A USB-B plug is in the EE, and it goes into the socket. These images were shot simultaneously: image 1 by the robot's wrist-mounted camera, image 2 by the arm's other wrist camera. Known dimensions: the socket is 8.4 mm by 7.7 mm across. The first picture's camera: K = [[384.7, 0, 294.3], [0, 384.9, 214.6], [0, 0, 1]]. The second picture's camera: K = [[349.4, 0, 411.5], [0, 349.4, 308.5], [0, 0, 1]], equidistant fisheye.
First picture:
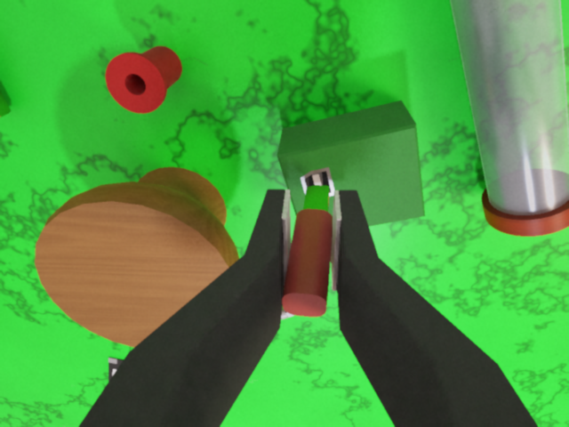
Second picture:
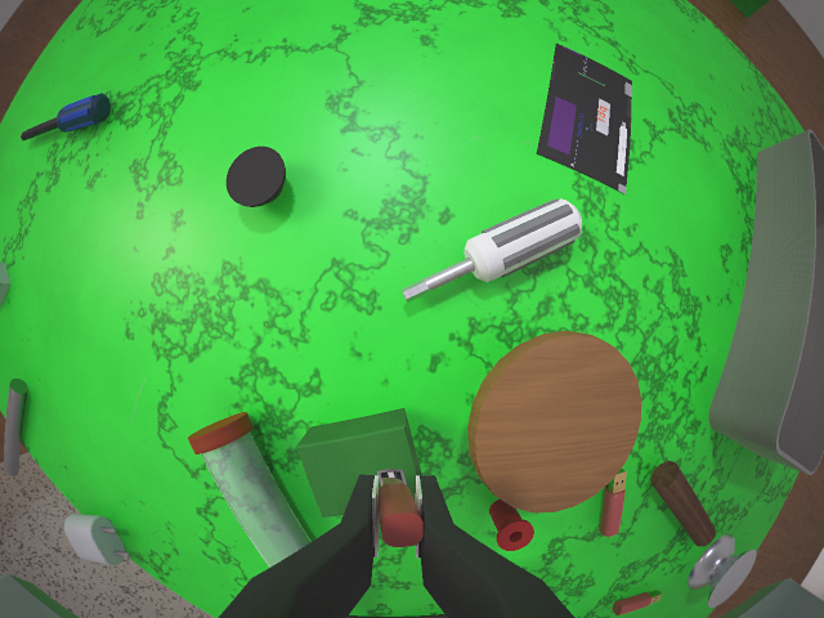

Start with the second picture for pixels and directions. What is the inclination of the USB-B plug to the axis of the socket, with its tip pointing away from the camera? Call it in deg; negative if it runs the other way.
12
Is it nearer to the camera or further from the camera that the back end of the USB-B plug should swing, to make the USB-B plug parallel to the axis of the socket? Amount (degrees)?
12° further
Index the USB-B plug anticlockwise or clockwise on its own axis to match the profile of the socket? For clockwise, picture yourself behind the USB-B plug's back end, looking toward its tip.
Anticlockwise
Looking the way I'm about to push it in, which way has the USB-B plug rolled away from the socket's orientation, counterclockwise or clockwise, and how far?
Clockwise, 14°.
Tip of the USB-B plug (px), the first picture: (317, 194)
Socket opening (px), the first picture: (317, 184)
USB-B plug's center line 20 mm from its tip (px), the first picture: (312, 241)
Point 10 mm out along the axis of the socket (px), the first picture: (317, 199)
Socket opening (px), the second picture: (392, 480)
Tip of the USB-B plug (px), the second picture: (392, 487)
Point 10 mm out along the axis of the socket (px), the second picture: (392, 492)
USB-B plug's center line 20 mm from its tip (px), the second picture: (396, 504)
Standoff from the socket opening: 6.2 mm
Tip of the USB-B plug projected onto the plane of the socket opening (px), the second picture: (392, 479)
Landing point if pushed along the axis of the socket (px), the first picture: (317, 184)
